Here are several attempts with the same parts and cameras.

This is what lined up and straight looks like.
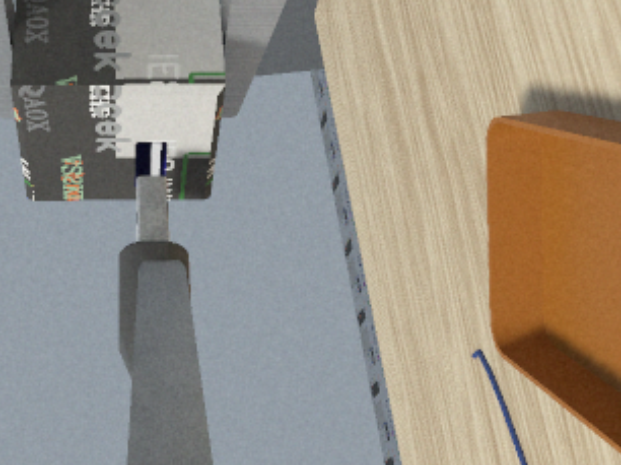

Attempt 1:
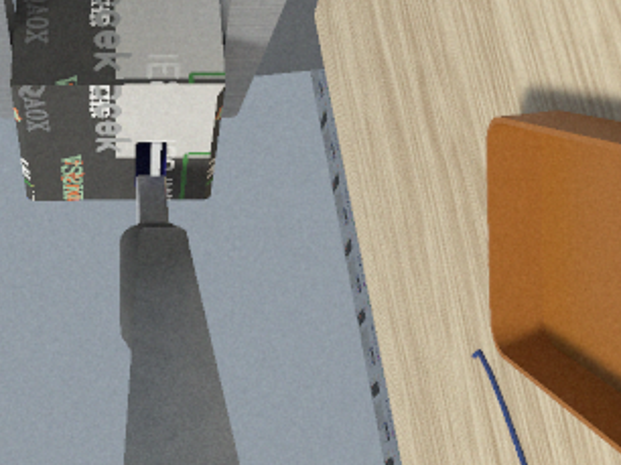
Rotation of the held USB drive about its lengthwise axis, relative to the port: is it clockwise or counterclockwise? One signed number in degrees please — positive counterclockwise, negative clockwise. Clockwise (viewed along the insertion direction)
0
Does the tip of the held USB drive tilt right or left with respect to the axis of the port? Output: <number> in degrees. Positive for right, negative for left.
-1
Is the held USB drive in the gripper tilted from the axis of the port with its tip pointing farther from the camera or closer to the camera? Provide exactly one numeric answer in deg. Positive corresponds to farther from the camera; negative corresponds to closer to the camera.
16
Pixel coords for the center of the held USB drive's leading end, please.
(150, 203)
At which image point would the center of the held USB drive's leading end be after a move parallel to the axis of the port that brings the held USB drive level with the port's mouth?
(150, 181)
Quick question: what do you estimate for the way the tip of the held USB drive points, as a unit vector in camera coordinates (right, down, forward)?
[-0.02, -0.69, 0.73]

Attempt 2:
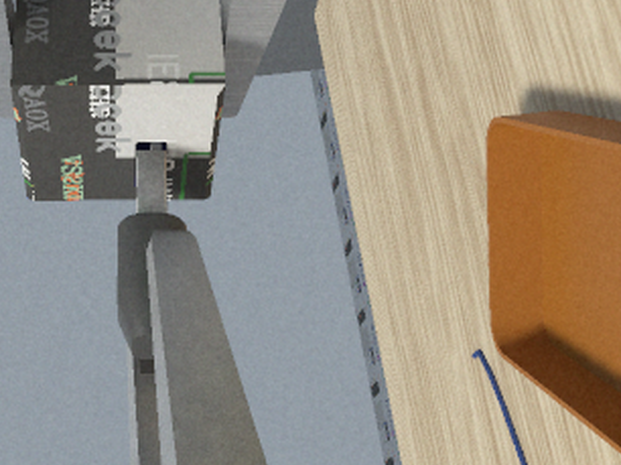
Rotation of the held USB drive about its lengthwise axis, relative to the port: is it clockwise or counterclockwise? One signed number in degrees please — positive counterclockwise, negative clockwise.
0
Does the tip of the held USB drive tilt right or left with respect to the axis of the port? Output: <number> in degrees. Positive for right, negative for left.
0
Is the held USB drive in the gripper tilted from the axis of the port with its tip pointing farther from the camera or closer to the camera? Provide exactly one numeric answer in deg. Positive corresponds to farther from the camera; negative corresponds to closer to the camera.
0
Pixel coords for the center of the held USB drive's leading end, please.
(150, 171)
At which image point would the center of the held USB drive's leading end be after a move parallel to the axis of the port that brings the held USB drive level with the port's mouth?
(150, 166)
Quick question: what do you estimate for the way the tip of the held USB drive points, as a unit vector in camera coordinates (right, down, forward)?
[0.00, -0.87, 0.50]

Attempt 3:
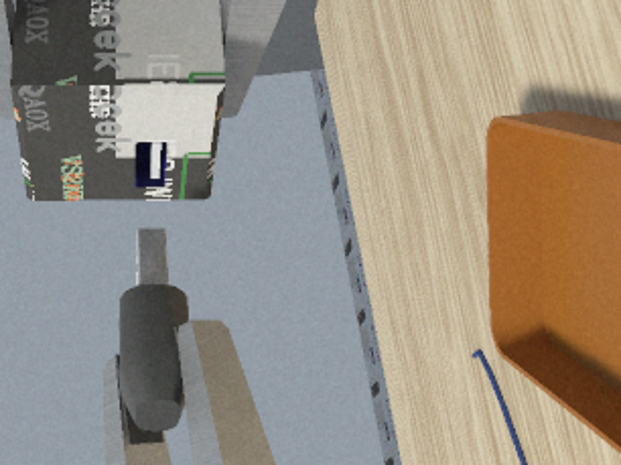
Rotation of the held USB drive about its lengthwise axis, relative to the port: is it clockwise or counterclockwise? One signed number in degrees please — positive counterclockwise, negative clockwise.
-1
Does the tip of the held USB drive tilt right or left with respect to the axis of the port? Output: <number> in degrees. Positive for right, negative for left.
-1
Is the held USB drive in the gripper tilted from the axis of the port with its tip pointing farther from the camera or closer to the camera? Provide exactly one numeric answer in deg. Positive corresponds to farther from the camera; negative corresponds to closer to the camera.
10
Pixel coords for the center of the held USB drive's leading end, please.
(150, 251)
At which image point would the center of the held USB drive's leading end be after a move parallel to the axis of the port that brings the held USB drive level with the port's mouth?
(149, 198)
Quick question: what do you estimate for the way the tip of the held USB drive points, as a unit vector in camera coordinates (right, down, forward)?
[-0.02, -0.77, 0.64]

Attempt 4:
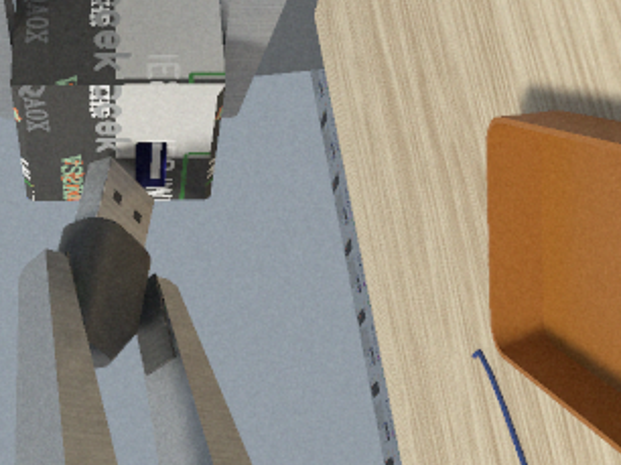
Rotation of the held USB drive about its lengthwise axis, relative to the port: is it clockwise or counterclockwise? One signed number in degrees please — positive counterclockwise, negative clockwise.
36
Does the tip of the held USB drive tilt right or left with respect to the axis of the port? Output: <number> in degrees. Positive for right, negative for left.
11
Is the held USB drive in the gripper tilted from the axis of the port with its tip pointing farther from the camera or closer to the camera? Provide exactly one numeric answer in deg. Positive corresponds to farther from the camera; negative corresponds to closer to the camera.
3
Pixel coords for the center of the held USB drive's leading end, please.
(122, 181)
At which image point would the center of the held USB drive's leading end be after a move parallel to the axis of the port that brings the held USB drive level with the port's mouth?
(122, 161)
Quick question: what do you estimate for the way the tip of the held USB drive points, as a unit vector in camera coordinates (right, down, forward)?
[0.18, -0.82, 0.54]

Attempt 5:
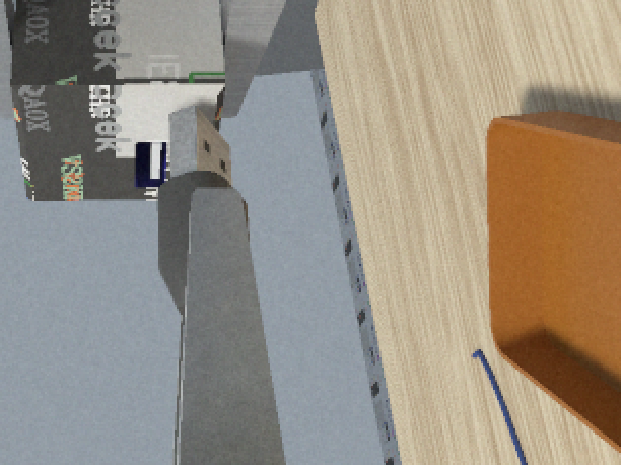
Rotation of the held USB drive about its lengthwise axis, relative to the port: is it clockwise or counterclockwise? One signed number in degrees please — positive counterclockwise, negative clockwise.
30
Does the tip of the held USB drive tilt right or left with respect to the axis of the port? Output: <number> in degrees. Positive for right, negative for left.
1
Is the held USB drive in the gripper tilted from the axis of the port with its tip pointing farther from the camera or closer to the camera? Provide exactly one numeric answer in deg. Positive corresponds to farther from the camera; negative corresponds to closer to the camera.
-1
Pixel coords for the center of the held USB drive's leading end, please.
(200, 129)
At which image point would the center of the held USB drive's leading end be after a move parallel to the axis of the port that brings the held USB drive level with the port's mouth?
(199, 123)
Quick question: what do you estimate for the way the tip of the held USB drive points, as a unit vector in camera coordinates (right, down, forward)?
[0.00, -0.87, 0.50]

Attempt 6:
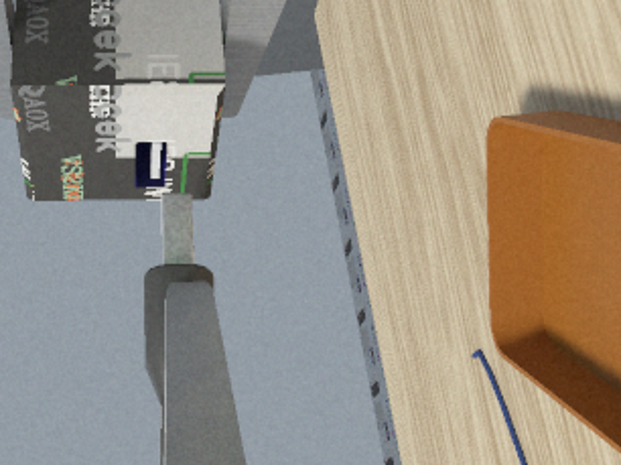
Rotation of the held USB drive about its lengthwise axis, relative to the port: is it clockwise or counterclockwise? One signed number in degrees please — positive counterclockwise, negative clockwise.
2
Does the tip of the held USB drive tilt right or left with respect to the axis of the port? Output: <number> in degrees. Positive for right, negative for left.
0
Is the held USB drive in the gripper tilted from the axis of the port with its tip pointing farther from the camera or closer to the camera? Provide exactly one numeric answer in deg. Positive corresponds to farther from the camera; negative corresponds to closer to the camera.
-6
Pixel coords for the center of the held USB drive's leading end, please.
(175, 210)
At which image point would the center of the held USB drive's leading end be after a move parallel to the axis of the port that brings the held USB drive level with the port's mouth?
(174, 171)
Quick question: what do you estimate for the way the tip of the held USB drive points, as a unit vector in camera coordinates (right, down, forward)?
[-0.01, -0.91, 0.40]

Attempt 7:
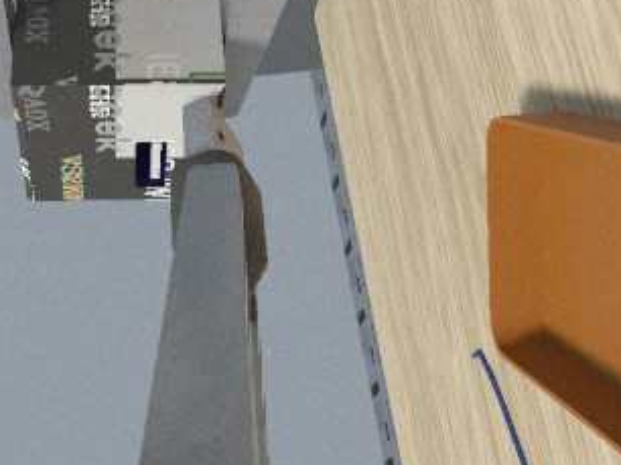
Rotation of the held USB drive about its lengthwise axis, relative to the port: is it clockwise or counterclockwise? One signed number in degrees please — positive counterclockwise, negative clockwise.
29
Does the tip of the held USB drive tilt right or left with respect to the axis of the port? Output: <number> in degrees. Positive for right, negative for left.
1
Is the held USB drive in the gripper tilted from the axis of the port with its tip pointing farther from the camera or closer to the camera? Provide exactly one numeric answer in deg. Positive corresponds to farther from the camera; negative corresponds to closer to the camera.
11
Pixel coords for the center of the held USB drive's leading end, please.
(213, 127)
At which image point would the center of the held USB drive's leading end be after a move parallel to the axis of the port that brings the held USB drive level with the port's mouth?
(212, 118)
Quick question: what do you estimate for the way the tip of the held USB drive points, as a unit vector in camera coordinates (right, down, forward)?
[0.02, -0.76, 0.65]
